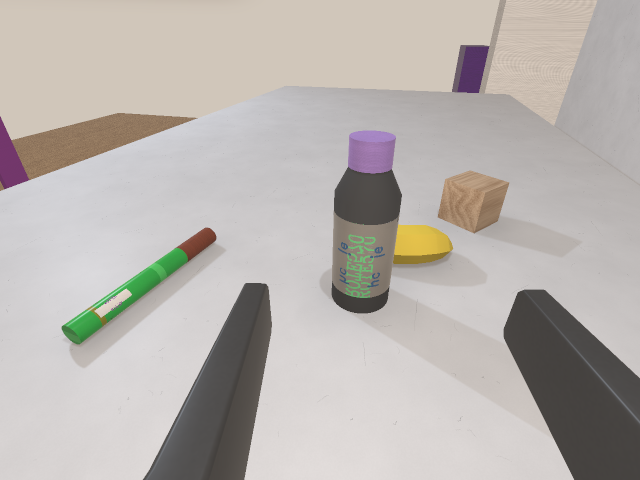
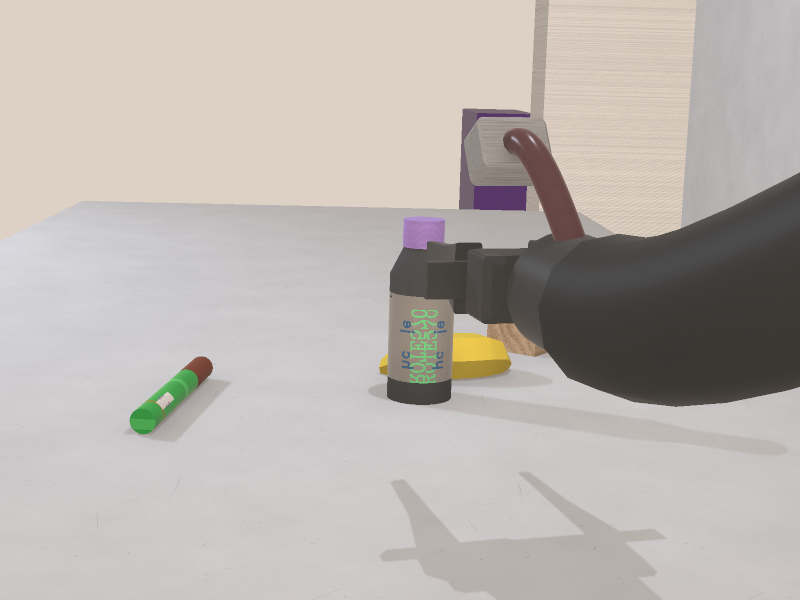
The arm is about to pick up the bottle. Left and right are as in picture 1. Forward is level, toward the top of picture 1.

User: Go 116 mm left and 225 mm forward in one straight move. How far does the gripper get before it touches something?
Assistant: All the way
